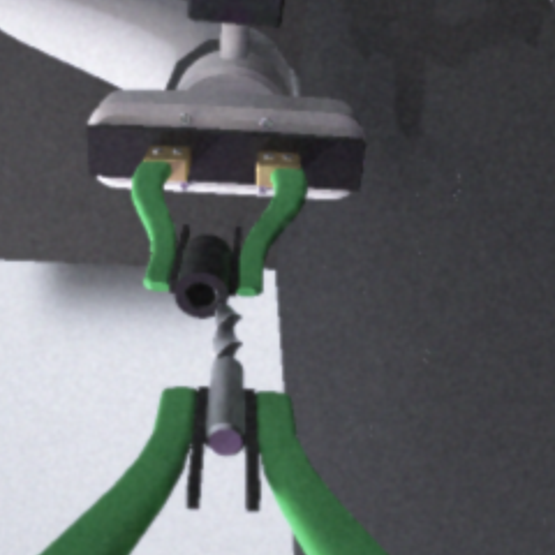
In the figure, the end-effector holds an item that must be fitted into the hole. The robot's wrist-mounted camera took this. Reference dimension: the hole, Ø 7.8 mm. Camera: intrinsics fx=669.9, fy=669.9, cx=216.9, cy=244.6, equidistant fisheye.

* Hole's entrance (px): x=201, y=296
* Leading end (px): x=228, y=312
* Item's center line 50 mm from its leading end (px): x=226, y=397
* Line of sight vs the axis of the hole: 32°
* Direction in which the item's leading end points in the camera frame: [0.02, -0.25, 0.97]
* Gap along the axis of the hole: 2 mm
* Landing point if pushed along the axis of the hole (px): x=229, y=307
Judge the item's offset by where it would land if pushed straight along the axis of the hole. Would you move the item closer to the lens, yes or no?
Yes
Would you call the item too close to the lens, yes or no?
No
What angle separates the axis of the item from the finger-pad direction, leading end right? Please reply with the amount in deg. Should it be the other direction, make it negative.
0
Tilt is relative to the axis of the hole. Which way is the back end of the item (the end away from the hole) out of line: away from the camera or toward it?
Toward it
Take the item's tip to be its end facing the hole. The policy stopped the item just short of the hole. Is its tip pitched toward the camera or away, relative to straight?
Its tip is pitched away from the camera.
